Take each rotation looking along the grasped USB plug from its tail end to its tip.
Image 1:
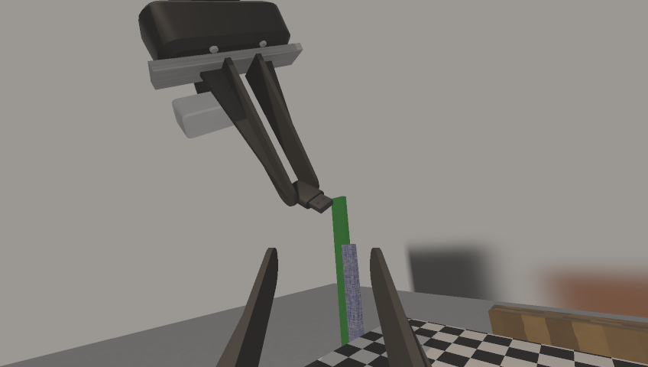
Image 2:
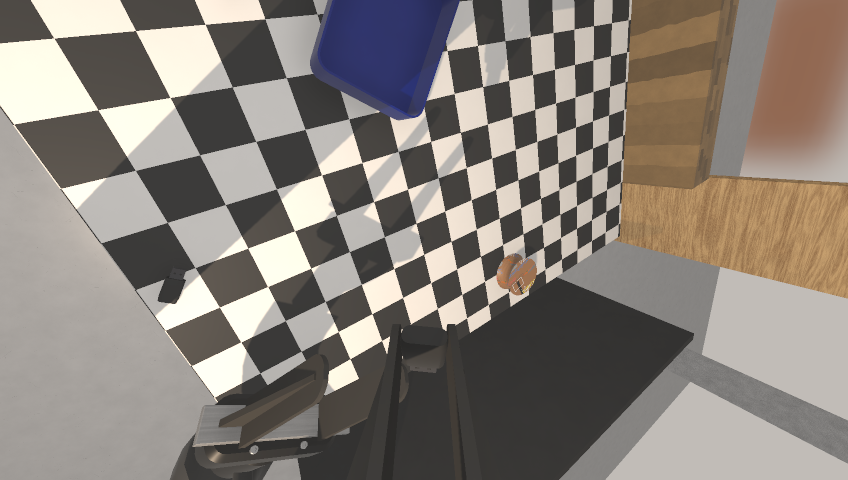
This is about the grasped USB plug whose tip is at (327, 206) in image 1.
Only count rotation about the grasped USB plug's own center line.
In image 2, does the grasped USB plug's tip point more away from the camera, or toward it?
away
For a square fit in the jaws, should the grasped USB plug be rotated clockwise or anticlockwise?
anticlockwise
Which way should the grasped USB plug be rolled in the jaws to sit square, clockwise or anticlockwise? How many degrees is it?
anticlockwise, 5.3 degrees
